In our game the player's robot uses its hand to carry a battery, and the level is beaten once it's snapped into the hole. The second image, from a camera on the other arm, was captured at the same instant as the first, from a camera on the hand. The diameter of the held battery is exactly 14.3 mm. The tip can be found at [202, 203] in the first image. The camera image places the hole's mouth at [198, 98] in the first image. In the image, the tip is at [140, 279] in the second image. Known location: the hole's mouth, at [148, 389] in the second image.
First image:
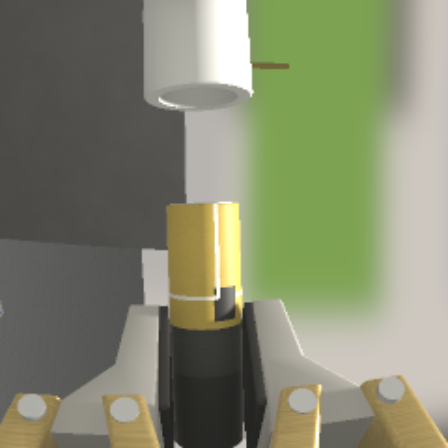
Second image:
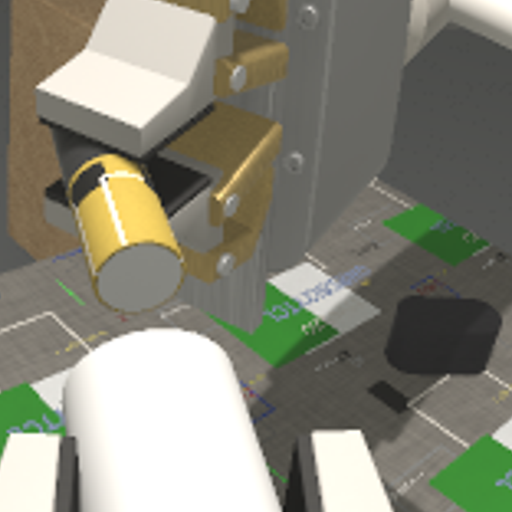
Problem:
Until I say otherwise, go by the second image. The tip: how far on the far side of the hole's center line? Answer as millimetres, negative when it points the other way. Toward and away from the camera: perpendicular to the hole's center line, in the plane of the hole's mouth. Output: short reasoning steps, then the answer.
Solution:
The second image: tip at [140, 279], hole at [148, 389]
The first image: tip at [202, 203], hole at [198, 98]
Let g be the gap along the axis, d the offset away from the second image's camera, and s the offset to the right in the second image
s ≈ 2.6 mm
In the second image it looks 16.3 mm out along the axis: 0.75 g - 0.66 d + 0.01 s = 16.3
In the first image it looks 0.0 mm across the axis (right is positive): -0.98 d + 0.2 s = 0.0
Solving: g = 22.2 mm, d = 0.5 mm
Answer: 0.5

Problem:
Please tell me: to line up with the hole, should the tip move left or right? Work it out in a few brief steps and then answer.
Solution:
Tip at [140, 279], hole at [148, 389]
Gap along the axis ≈ 22.1 mm
Pushed straight in, it lands at [168, 387]
Its miss has a component of 19.9 px right
Scale that way ≈ 7.67 px/mm
Offset = 19.9 / 7.67 = 2.6 mm
Answer: Left

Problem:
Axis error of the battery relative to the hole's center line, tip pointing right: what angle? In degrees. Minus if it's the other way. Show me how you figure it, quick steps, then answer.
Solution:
Tip at [140, 279]
30 mm back along its center line: [102, 170]
If it were straight, that would be at [111, 168]
The difference has a component of 9.2 px left
At about 5.7 px/mm, that's 9.2 / 5.7 = 1.6 mm
Its back end leans asin(1.6 / 30) = 3° that way, so its tip points right
Answer: 3

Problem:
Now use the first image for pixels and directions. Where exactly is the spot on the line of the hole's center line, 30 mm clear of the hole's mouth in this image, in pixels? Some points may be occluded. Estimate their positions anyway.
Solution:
[203, 242]

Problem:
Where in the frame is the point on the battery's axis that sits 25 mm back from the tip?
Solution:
[206, 327]

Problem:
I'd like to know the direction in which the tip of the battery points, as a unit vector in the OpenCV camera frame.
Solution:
[-0.03, -0.99, 0.15]

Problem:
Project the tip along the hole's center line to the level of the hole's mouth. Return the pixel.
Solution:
[198, 94]

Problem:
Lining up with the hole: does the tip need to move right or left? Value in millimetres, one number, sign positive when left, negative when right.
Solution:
0.0
